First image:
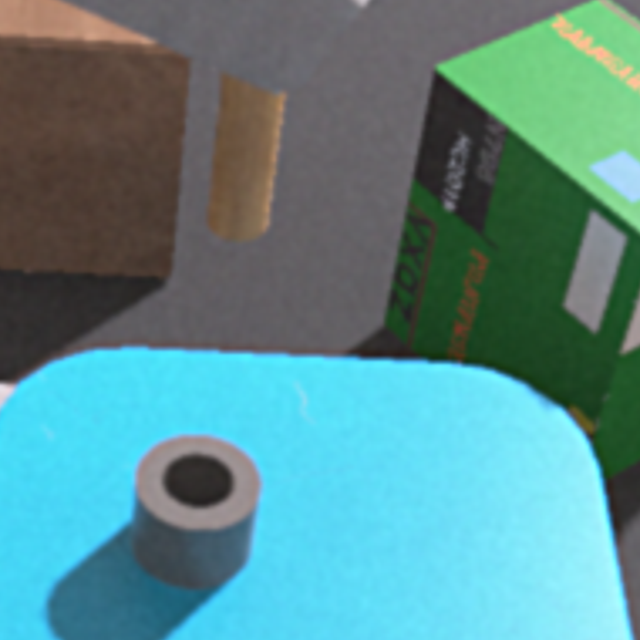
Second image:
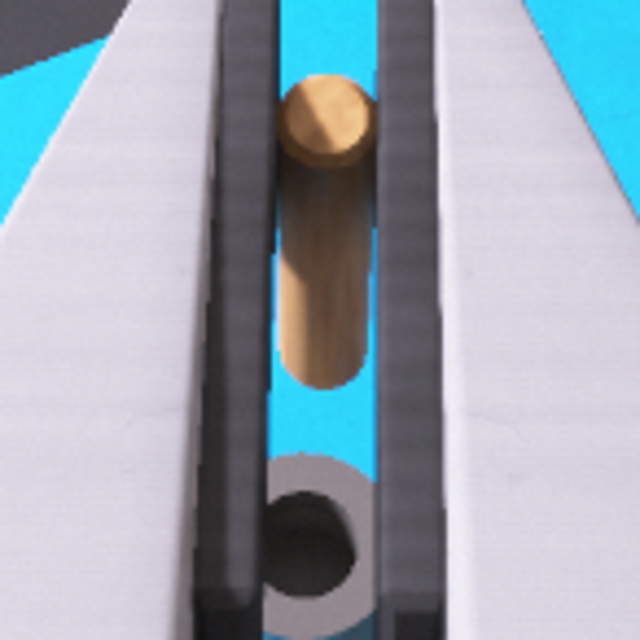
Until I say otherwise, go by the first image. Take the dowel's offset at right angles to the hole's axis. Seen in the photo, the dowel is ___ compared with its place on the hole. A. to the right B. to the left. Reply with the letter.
A
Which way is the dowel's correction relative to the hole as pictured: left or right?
Left
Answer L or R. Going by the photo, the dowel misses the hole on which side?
R
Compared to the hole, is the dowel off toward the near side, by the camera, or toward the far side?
Toward the near side, 1.2 mm.
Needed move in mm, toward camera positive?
-1.2 mm
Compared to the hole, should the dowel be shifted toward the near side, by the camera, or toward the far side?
Toward the far side, 1.2 mm.
